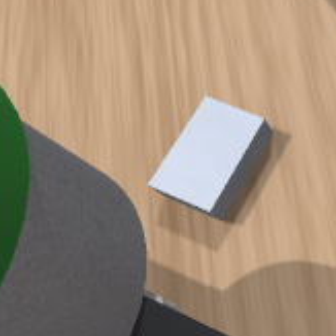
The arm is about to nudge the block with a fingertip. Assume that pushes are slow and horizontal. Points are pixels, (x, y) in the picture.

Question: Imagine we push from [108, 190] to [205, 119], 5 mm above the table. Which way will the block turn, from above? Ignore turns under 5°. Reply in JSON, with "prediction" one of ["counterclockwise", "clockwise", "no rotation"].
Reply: {"prediction": "clockwise"}

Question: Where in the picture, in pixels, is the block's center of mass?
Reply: [213, 157]

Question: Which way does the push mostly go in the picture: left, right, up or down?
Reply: right
